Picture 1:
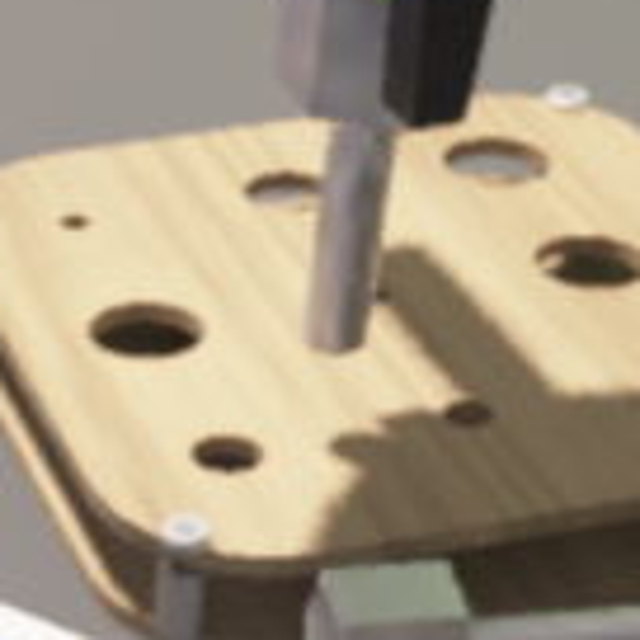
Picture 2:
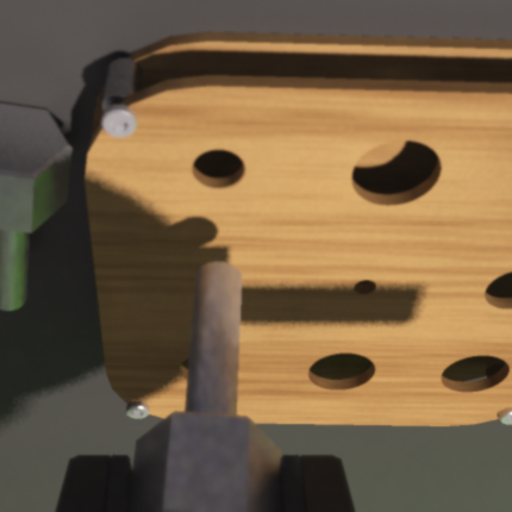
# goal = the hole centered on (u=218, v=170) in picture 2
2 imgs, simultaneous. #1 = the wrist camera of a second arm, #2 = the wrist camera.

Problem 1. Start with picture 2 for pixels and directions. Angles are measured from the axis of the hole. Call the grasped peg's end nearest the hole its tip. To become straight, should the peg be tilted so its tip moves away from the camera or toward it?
It should be tilted so its tip moves away from the camera.

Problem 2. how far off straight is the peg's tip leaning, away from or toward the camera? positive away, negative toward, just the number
-2°

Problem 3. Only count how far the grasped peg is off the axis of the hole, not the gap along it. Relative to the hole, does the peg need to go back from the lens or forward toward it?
Forward toward the lens, 10.3 mm.

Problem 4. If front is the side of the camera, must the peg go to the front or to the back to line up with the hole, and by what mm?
To the front, 10.3 mm.
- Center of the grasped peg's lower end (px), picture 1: [333, 343]
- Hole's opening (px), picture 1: [227, 452]
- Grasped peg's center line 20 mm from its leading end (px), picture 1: [361, 149]
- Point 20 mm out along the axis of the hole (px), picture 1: [237, 263]
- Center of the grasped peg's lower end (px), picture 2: [219, 272]
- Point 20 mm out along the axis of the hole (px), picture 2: [219, 281]
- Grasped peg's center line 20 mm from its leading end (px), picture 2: [211, 399]
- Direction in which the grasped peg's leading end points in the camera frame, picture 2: [0.06, -0.75, 0.66]
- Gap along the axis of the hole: 9.9 mm
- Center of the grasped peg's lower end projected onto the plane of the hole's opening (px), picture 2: [218, 221]
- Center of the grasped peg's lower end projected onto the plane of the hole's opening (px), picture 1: [326, 434]
